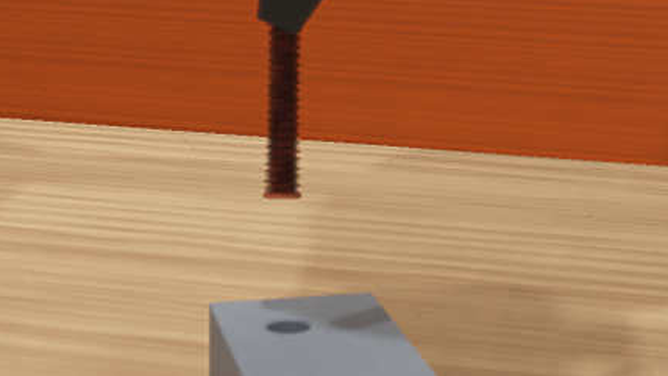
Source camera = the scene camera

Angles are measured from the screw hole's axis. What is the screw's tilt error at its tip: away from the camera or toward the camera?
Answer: The tip is off by 11° toward the camera.
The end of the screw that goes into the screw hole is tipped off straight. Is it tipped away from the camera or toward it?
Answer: toward
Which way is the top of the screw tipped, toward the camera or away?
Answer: away
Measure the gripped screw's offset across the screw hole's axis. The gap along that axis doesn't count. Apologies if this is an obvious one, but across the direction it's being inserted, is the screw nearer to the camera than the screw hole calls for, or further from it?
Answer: nearer
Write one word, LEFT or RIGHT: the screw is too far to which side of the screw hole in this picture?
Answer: LEFT
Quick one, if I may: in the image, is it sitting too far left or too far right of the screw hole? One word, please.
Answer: left
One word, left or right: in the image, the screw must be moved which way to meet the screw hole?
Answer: right
